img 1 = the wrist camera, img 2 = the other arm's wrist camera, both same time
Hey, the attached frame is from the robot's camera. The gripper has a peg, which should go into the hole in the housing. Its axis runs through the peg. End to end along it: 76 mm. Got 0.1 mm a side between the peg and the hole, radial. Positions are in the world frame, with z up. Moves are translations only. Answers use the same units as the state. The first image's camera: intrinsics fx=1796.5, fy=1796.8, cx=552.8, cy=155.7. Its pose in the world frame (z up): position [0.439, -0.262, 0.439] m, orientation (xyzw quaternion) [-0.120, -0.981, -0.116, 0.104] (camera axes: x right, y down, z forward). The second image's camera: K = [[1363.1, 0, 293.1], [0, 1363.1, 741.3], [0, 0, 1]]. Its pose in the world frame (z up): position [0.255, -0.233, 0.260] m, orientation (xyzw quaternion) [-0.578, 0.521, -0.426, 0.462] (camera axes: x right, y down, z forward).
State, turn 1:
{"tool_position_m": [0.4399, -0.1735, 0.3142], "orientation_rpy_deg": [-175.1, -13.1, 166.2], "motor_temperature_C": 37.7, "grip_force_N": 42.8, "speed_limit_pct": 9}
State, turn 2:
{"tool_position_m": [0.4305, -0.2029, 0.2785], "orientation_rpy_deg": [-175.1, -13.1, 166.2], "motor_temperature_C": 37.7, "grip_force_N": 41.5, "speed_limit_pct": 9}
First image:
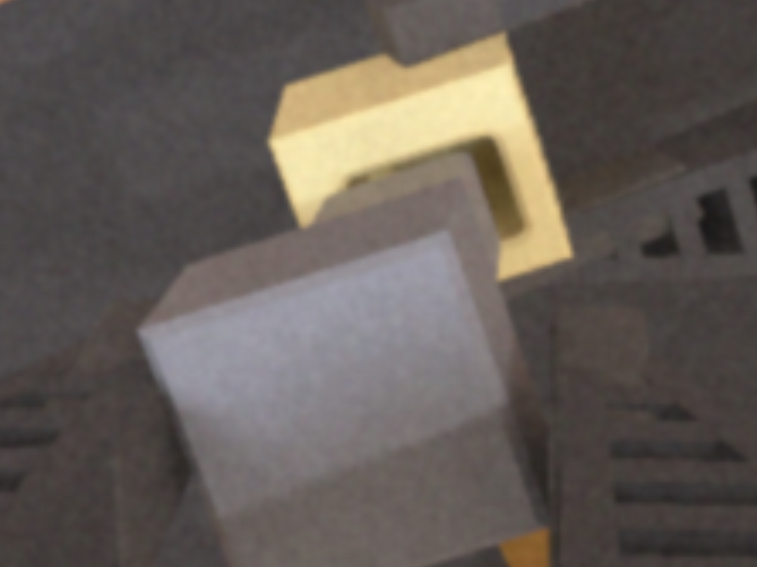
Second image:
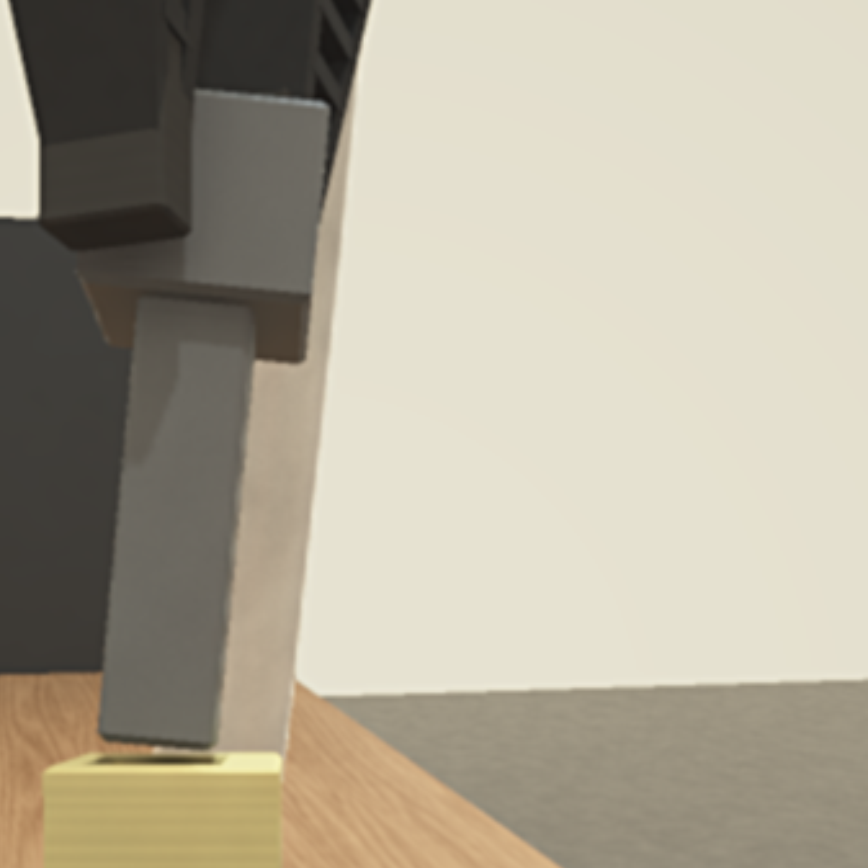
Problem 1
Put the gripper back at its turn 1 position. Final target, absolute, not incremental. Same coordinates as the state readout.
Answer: [0.4399, -0.1735, 0.3142]
